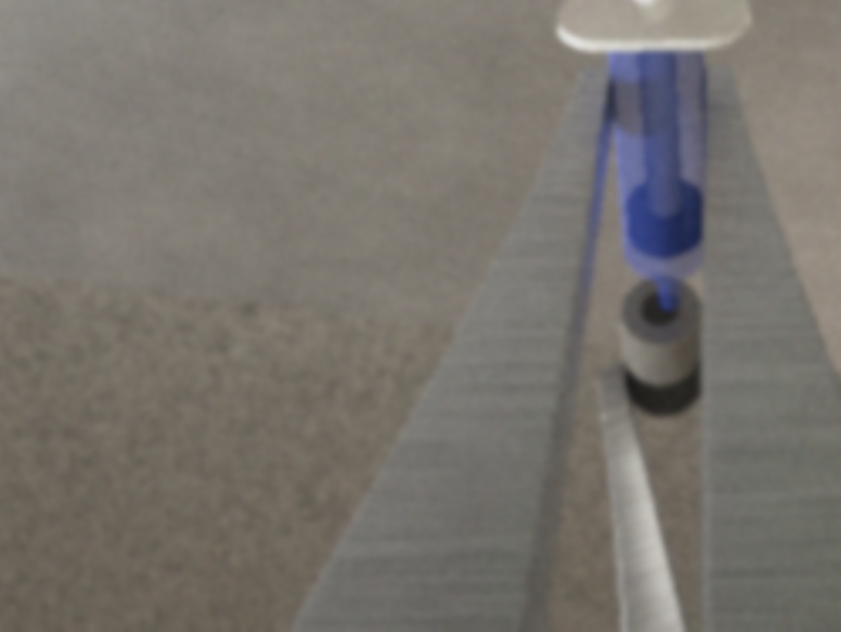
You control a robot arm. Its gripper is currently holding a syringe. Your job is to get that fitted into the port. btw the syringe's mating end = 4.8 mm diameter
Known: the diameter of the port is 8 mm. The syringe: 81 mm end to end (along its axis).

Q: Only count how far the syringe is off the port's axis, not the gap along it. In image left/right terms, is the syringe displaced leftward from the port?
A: No

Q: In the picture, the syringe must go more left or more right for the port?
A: More left

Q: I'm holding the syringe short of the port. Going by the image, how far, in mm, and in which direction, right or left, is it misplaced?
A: 2.1 mm, right

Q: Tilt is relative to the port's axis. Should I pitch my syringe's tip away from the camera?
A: Yes.
